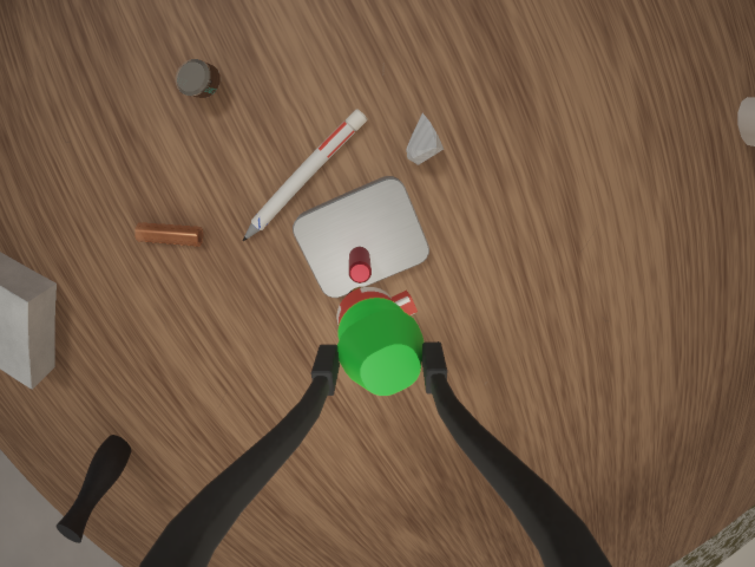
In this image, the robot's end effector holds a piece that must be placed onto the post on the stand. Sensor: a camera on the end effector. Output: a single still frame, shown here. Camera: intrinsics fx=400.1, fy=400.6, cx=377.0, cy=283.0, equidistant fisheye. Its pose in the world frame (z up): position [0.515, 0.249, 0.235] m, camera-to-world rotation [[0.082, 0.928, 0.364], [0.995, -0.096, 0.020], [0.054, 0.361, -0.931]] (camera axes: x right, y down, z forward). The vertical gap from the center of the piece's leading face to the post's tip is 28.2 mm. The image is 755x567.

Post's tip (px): (360, 273)
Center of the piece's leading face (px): (361, 302)
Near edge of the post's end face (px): (359, 264)
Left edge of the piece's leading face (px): (343, 304)
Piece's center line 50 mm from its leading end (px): (386, 360)
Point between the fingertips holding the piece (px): (380, 354)
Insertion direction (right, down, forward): [-0.05, -0.36, 0.93]
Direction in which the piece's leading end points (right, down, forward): [-0.20, -0.35, 0.92]
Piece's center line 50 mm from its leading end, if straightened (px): (364, 363)
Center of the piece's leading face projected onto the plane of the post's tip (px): (360, 280)

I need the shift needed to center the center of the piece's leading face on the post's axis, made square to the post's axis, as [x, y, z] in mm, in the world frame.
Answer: [-4.0, 0.0, 0.0]

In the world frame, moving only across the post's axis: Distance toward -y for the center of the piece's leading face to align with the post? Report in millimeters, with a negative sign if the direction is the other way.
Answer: 0.0

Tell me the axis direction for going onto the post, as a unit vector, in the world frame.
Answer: [0.00, 0.00, -1.00]

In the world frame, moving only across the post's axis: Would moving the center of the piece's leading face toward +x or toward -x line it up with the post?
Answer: -x

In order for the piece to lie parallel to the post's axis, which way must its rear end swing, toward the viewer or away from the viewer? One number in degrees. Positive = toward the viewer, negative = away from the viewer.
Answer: 0

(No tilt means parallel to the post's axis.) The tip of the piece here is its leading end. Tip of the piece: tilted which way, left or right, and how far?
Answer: 9° to the left

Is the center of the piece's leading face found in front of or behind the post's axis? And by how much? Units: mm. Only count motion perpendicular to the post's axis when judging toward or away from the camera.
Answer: Behind, 4.0 mm

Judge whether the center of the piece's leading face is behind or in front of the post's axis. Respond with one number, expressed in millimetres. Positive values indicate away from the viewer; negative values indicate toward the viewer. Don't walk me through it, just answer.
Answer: 4.0
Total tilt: 9°
